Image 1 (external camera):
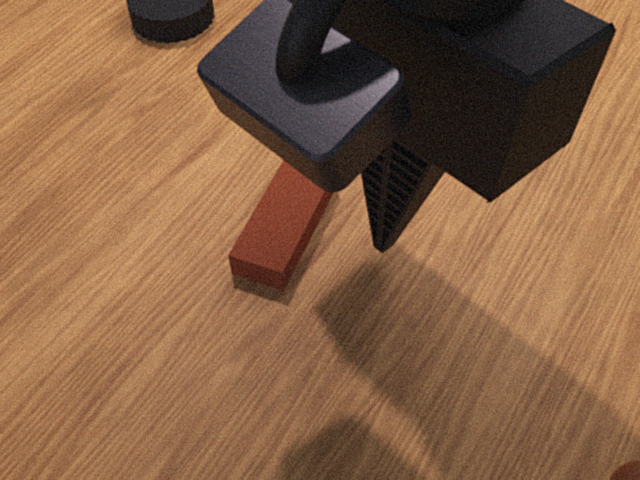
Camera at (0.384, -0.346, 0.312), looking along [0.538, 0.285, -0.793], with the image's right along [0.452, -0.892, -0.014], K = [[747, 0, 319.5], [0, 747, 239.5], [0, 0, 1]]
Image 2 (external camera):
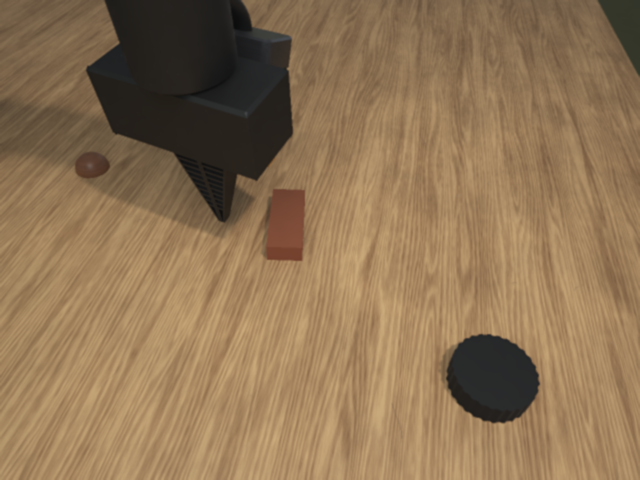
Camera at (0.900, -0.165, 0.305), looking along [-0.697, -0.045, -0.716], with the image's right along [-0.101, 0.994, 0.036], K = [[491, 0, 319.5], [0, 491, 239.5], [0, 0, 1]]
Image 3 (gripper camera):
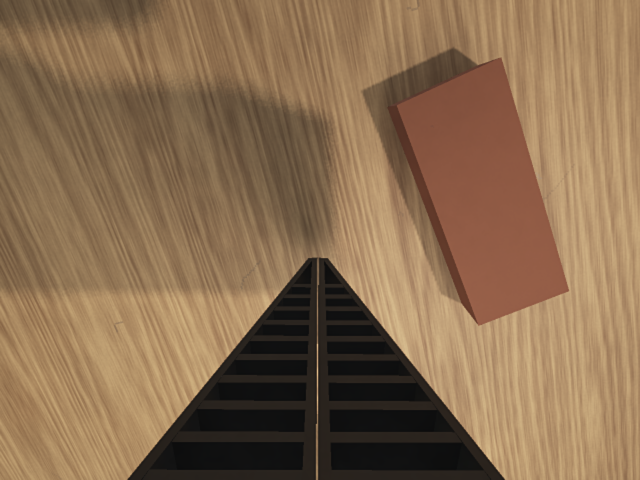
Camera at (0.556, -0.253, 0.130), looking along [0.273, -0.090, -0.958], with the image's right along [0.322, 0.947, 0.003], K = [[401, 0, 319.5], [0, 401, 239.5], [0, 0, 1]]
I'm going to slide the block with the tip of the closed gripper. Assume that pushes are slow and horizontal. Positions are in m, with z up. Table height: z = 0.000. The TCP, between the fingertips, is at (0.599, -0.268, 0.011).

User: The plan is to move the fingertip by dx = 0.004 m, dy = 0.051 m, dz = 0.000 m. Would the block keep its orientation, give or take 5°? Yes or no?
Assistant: No
